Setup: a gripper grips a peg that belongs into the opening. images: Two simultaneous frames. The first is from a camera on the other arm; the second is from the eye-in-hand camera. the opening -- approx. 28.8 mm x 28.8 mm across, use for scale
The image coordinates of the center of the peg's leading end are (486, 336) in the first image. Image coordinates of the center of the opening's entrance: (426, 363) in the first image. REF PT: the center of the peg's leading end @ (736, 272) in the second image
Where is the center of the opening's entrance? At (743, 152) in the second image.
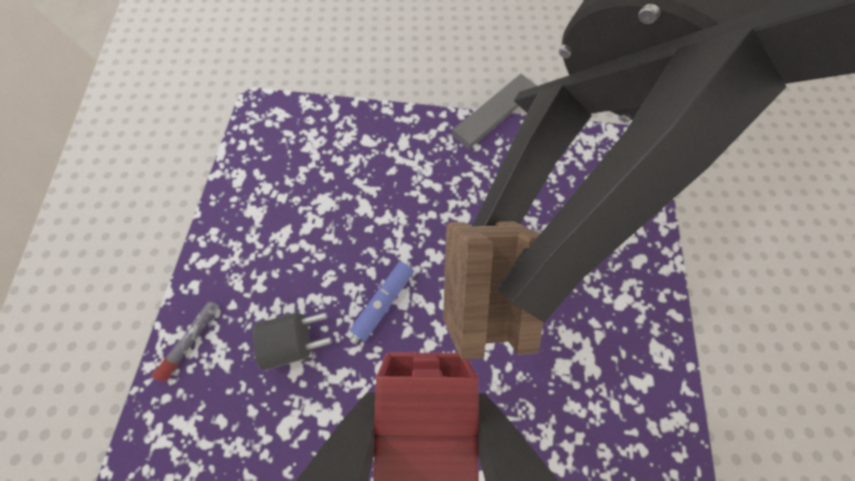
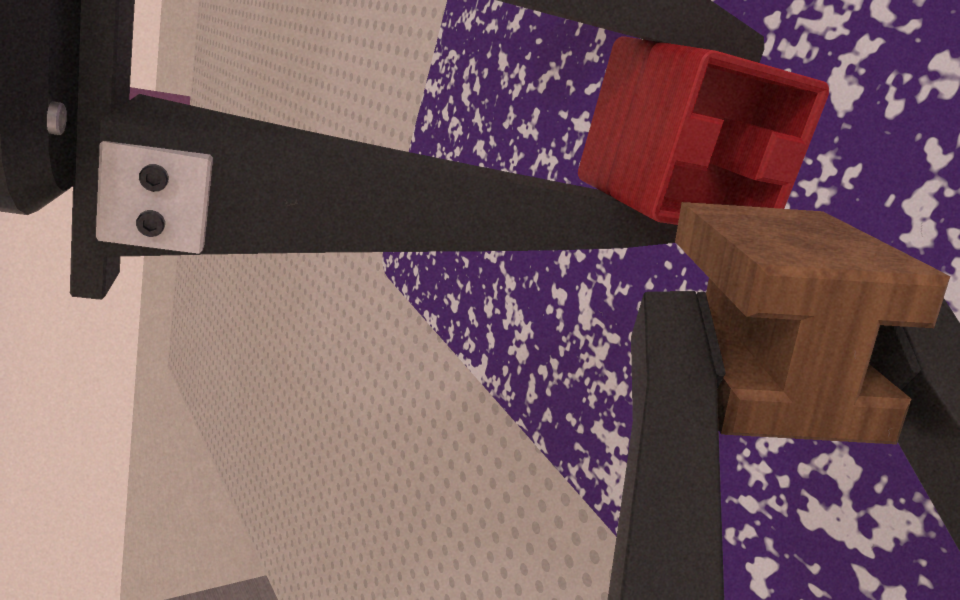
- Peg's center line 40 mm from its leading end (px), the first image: (494, 233)
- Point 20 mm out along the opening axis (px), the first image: (427, 308)
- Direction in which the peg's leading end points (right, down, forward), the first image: [-0.02, 0.97, 0.26]
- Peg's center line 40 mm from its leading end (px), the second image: (830, 358)
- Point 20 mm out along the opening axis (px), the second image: (818, 177)
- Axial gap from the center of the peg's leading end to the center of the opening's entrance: 9.9 mm
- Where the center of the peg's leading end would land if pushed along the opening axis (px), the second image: (706, 255)
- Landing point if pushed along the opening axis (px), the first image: (486, 363)
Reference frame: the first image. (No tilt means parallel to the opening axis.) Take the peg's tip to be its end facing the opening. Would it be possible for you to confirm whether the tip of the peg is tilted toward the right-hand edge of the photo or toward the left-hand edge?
It is tilted toward the left-hand edge.
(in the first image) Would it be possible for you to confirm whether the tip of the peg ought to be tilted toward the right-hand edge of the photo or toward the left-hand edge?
It ought to be tilted toward the right-hand edge.
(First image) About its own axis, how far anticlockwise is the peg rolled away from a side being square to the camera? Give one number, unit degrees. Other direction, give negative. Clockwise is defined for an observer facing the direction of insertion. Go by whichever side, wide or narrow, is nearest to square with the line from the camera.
22
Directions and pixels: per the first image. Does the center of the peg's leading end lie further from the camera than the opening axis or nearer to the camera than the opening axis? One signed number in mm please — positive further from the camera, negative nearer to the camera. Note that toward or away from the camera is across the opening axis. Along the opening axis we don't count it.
2.5
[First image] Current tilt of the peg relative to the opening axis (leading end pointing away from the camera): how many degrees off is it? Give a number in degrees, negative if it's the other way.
21
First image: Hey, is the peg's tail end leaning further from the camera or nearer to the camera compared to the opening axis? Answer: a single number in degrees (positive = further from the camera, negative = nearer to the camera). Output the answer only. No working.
-21
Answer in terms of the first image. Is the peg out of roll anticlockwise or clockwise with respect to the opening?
Anticlockwise
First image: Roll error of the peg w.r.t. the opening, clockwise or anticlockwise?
Anticlockwise
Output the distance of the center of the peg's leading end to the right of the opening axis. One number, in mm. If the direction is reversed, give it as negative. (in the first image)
22.2
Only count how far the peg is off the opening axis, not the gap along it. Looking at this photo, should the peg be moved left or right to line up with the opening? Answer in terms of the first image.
It should be moved left.
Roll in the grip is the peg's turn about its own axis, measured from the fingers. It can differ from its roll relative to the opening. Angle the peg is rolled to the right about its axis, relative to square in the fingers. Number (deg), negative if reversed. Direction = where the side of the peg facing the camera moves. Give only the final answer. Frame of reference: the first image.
-5
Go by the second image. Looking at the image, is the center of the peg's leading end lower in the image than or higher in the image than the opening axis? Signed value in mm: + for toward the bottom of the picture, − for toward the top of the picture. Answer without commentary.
21.9
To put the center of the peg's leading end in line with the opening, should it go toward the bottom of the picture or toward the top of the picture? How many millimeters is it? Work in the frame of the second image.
Up, 21.9 mm
